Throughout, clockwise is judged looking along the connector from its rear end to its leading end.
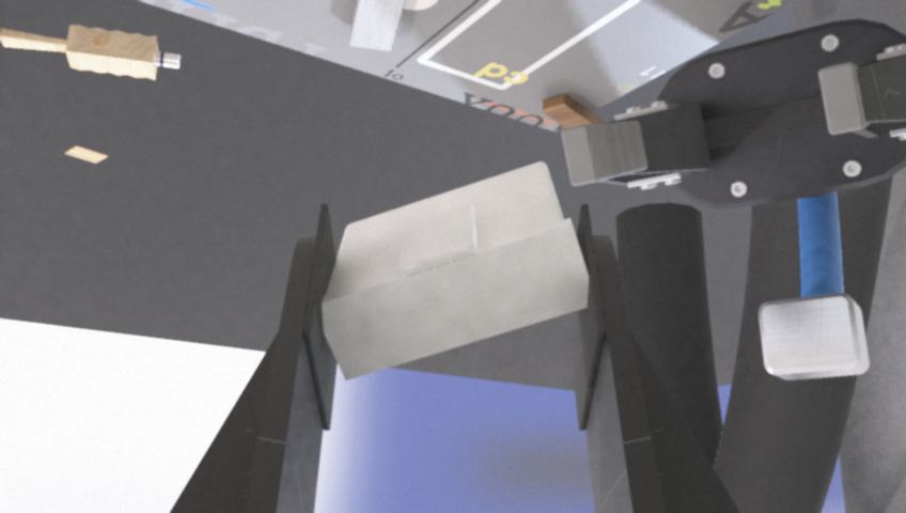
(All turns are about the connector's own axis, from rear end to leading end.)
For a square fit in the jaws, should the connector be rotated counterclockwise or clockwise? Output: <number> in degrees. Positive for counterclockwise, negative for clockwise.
-19
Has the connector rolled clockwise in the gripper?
No
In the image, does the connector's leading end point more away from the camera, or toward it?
Away
